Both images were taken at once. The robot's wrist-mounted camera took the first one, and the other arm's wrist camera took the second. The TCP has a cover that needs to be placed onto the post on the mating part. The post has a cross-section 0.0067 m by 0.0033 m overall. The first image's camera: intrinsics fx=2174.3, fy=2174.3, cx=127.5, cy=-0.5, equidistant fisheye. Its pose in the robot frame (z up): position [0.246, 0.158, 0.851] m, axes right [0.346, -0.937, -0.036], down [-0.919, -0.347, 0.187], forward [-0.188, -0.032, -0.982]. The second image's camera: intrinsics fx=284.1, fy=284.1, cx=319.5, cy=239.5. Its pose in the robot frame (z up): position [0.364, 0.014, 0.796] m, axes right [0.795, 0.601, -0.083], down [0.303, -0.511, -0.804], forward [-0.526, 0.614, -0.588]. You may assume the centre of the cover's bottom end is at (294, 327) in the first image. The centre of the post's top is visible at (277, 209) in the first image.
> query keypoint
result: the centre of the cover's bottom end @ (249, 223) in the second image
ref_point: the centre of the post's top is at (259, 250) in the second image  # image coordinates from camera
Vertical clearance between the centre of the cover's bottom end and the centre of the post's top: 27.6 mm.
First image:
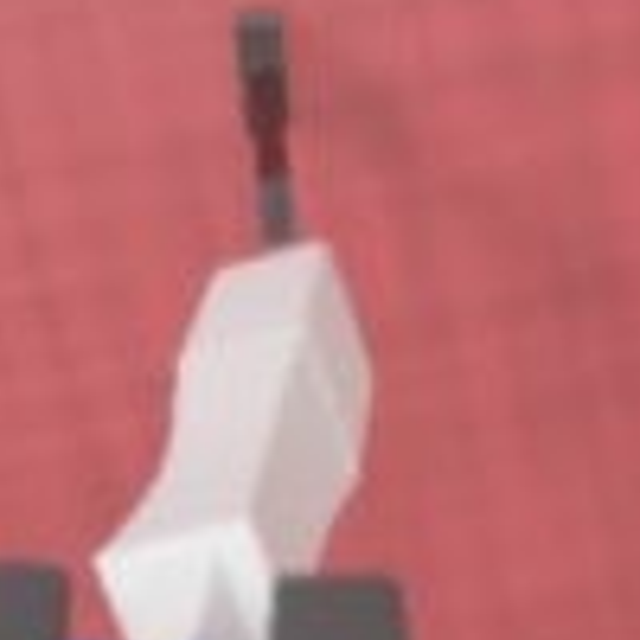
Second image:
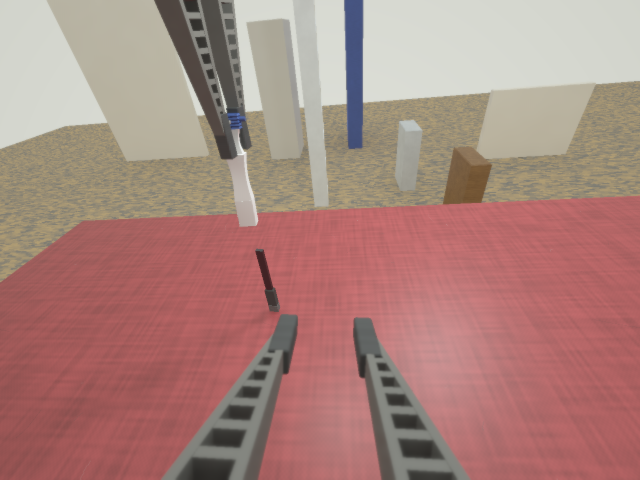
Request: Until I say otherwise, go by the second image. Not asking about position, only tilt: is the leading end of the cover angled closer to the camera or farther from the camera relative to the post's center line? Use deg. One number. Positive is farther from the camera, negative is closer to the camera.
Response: -6.5
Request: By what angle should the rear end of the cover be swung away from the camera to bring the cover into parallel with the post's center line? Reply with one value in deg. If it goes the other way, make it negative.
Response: -6.5
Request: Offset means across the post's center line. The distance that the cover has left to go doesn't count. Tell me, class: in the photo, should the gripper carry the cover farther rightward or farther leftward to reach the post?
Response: It should carry it farther rightward.
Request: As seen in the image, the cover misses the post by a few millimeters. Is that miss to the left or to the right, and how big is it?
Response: To the left, 2.4 mm
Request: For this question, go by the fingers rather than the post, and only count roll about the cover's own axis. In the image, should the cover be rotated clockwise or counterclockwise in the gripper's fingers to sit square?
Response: clockwise
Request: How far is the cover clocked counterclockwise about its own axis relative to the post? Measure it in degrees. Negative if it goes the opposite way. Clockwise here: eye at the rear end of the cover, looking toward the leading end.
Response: 13.4
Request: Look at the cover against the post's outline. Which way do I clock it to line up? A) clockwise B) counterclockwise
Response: A
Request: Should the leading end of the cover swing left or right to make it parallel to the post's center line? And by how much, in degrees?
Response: 4.0° right
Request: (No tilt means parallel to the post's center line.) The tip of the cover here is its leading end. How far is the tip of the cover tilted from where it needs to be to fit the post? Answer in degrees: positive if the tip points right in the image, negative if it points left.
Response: -4.0°
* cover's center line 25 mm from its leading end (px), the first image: (262, 439)
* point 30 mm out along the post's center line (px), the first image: (287, 309)
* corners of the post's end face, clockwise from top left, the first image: (256, 178), (290, 175), (296, 240), (263, 244)
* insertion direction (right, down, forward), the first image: [0.04, -0.19, 0.98]
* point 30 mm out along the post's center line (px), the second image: (251, 221)
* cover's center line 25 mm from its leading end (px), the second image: (243, 194)
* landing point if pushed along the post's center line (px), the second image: (256, 250)
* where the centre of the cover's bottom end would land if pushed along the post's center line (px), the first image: (283, 234)
